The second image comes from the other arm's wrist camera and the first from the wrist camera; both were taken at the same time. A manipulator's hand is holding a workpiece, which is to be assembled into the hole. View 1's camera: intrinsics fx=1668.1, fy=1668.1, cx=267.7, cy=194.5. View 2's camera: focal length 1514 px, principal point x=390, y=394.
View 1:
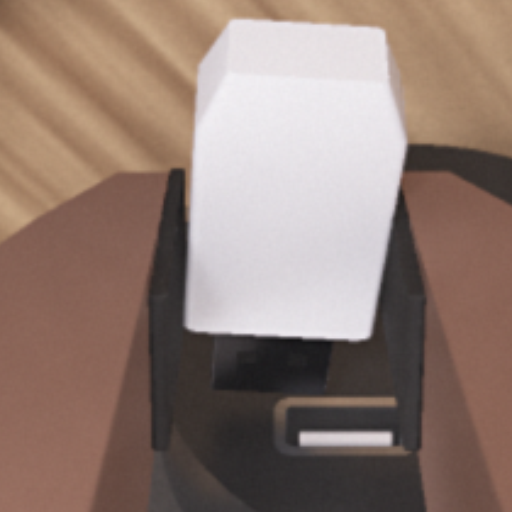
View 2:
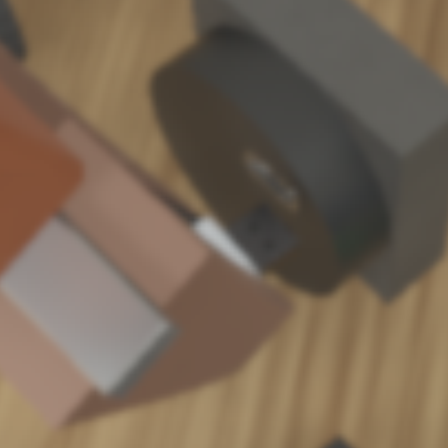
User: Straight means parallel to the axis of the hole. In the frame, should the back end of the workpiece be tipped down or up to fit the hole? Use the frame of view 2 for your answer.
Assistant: down
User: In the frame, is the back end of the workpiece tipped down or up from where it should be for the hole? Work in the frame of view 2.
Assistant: up
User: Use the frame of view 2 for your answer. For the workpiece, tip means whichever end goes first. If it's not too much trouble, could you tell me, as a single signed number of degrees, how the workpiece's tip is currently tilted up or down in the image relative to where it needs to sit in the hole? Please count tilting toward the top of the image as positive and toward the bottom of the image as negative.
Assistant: -4°
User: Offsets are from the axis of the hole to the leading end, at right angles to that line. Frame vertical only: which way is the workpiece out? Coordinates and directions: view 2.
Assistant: Toward the bottom
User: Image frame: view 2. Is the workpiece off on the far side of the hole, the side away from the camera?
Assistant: No
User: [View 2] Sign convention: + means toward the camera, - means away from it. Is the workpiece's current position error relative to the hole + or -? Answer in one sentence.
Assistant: The error is +.
